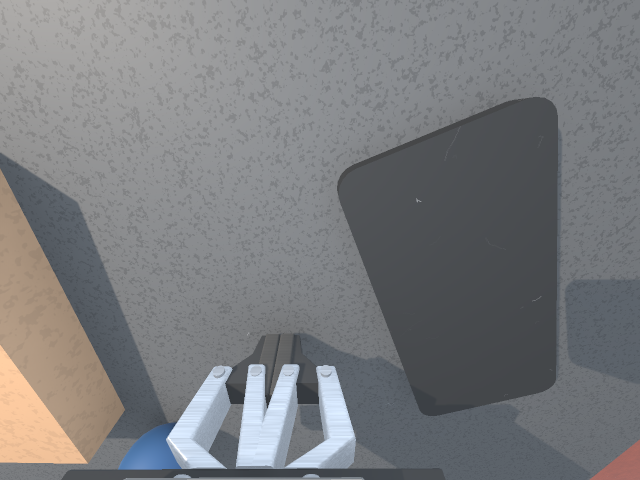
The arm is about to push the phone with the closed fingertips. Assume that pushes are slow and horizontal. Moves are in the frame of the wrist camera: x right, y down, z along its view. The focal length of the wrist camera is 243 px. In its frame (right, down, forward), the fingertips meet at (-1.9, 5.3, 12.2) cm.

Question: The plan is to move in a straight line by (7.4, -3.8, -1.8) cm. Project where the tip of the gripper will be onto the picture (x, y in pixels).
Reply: (449, 275)

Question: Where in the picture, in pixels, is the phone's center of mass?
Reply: (462, 300)

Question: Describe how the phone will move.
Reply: It slides, and turns clockwise by about 25° (seen from above).
